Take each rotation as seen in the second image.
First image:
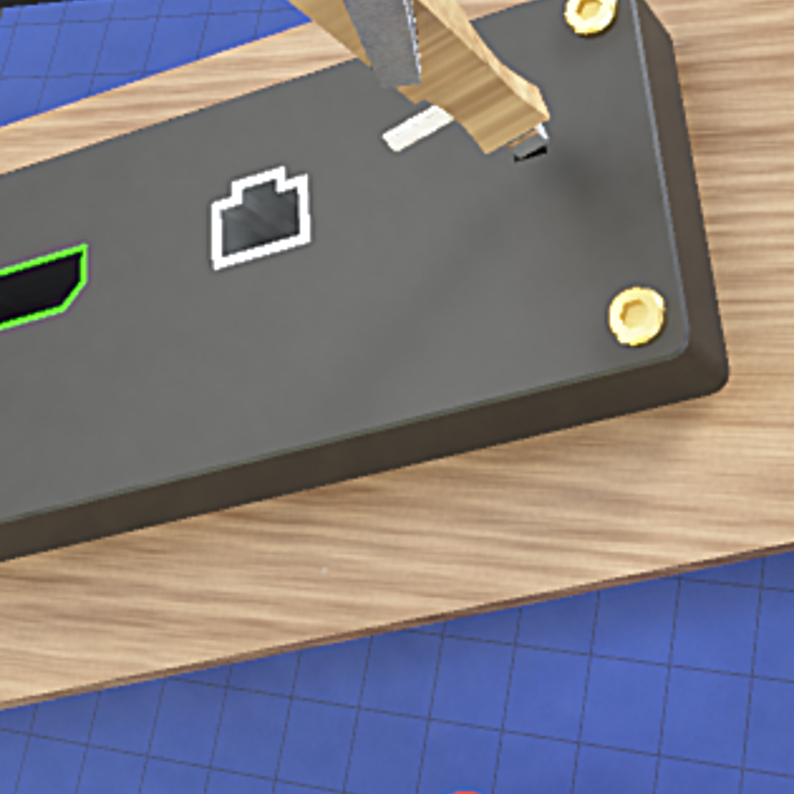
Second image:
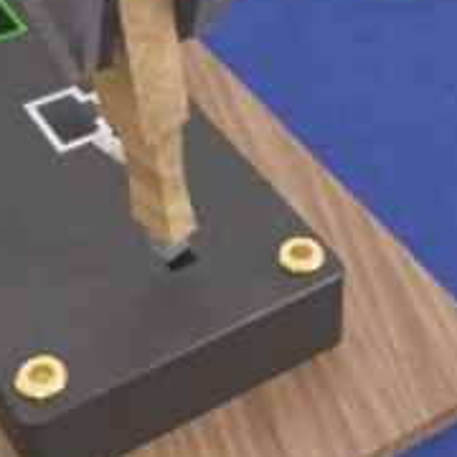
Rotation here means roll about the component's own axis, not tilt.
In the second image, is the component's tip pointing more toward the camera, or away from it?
Away
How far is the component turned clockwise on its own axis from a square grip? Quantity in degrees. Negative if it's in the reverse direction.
-14
